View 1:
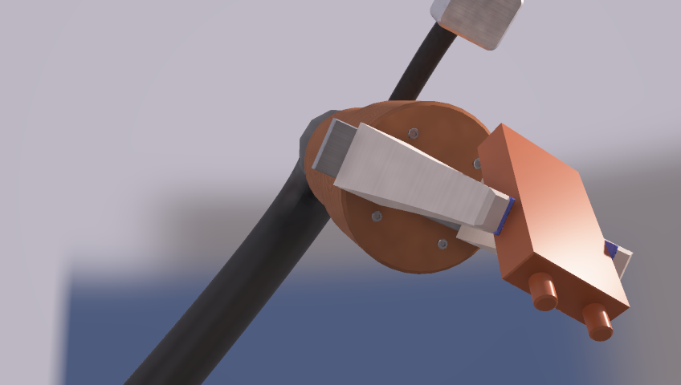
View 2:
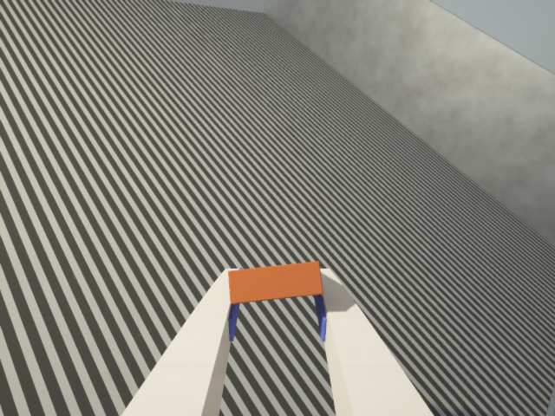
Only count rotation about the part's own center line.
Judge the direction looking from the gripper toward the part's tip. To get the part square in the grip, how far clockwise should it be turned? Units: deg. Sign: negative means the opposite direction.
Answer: 6

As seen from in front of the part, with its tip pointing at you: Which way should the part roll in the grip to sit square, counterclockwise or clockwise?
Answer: counterclockwise
